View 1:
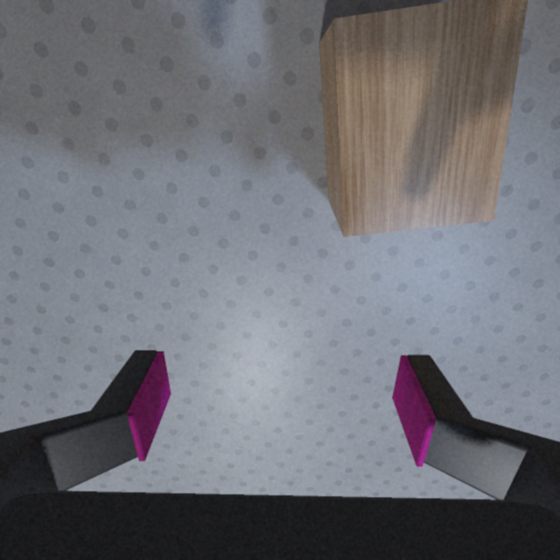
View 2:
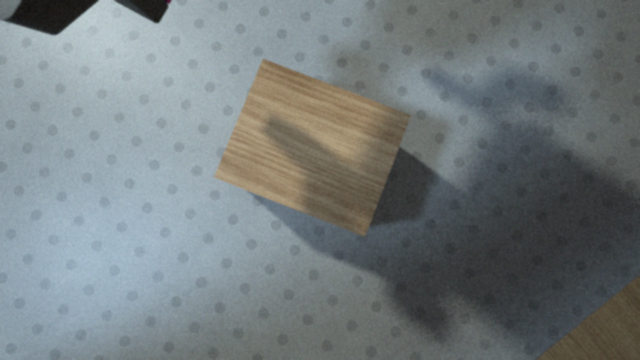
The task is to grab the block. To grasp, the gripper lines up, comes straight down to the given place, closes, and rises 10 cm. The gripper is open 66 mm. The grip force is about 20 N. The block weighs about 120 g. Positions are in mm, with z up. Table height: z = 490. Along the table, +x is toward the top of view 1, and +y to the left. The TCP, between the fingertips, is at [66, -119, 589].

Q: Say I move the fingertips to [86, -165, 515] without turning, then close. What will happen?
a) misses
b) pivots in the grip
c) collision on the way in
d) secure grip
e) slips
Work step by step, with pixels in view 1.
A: Open fingertips: [312, 225] and [459, 227]
Their height above the table: 25 mm
Way in: clear.
The fingers overlap it by 28 mm from their tips.
They meet a corner or a slope.
That's too steep for friction to hold.
Answer: e

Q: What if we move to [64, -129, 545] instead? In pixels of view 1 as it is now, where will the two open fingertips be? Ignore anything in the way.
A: [226, 301] and [390, 303]

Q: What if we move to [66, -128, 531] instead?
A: [228, 280] and [380, 283]
